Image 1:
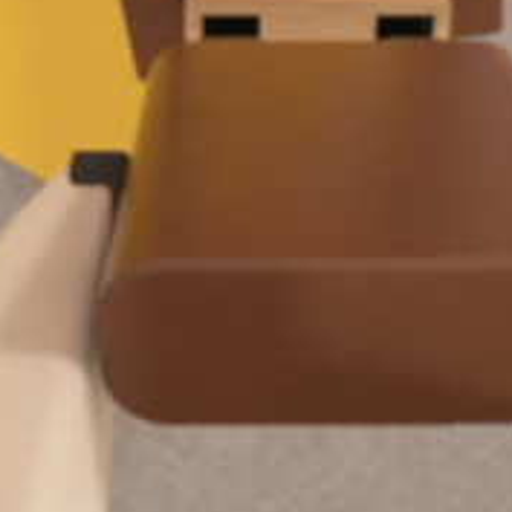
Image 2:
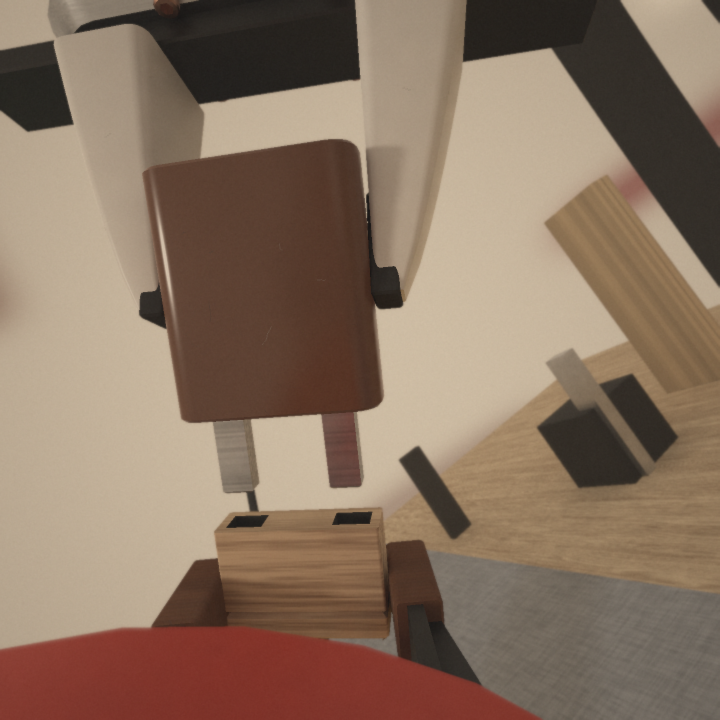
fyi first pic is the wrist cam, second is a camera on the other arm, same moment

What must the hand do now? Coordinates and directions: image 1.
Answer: It's lined up and straight, so slide it straight in.

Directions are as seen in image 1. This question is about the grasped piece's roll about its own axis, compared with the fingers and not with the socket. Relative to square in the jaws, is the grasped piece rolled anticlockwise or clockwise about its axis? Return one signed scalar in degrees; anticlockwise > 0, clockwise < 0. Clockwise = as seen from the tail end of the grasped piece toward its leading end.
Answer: 0
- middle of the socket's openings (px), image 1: (317, 34)
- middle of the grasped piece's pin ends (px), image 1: (323, 53)
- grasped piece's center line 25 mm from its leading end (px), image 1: (339, 134)
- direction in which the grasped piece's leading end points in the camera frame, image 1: [-0.01, -0.48, 0.88]
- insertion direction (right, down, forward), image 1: [0.00, -0.47, 0.88]
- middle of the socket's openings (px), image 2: (299, 519)
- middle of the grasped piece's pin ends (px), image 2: (293, 487)
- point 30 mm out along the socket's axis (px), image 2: (281, 375)
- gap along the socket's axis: 7 mm
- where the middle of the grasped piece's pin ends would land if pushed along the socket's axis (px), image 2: (297, 519)
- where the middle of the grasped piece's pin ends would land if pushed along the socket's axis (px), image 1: (320, 35)
